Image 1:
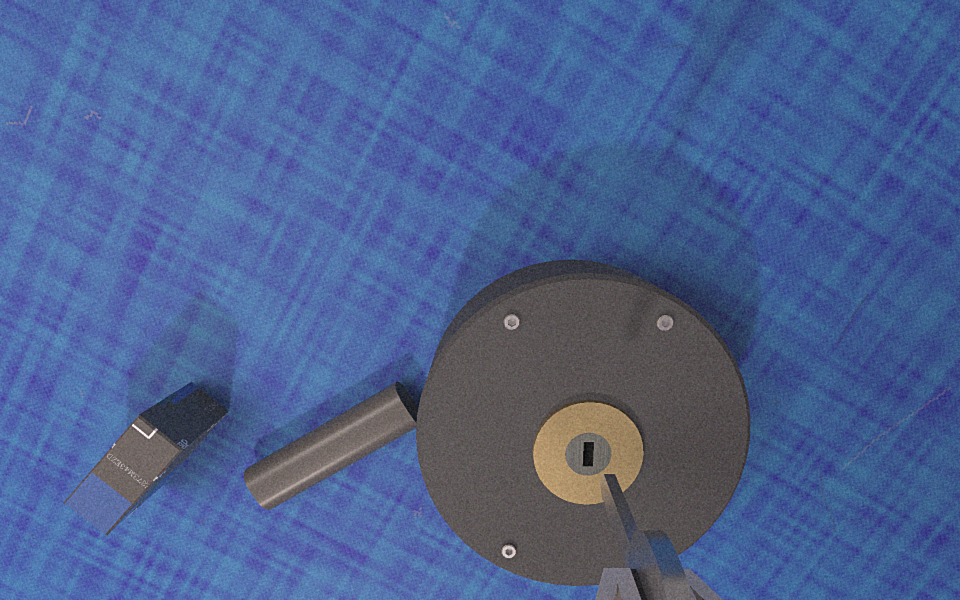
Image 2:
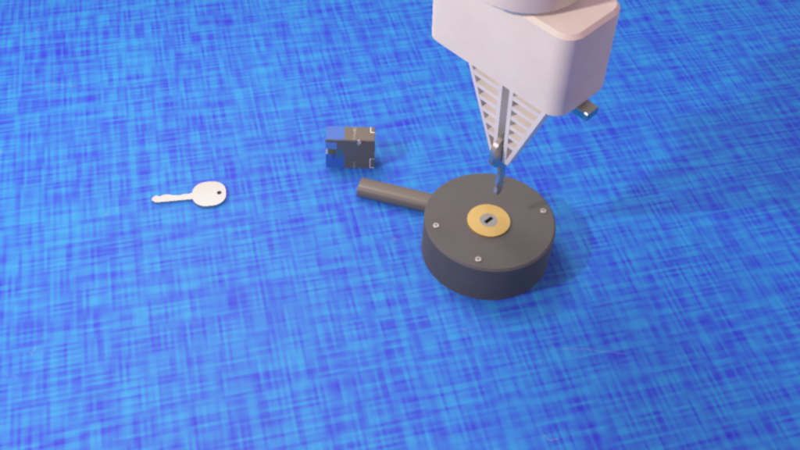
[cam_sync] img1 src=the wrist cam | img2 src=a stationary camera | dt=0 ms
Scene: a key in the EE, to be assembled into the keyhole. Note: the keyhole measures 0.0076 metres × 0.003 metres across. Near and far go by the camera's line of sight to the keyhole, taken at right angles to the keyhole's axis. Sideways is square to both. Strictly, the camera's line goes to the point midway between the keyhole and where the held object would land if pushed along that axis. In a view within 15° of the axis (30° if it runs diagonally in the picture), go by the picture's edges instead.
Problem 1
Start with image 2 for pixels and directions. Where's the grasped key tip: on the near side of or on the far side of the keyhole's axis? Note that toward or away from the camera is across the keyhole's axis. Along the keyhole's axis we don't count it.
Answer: far side

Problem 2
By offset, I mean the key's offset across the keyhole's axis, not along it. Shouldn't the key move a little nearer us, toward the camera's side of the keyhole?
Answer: Yes

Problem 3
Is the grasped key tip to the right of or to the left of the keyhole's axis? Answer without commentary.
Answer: right

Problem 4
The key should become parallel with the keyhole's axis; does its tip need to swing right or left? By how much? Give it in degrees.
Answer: left, 1°
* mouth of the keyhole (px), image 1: (588, 454)
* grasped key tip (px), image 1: (606, 481)
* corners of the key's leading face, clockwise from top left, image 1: (600, 477), (611, 477), (611, 485), (600, 485)
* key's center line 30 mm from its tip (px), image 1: (636, 562)
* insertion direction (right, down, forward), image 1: [0.01, -0.19, 0.98]
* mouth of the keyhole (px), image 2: (488, 220)
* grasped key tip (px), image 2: (497, 193)
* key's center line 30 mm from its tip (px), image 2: (501, 163)
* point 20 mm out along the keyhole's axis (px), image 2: (491, 201)
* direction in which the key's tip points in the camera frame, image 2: [-0.02, 0.66, 0.75]
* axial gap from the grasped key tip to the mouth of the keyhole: 24.8 mm
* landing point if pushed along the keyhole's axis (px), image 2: (493, 216)
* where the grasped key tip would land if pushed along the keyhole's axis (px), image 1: (588, 438)
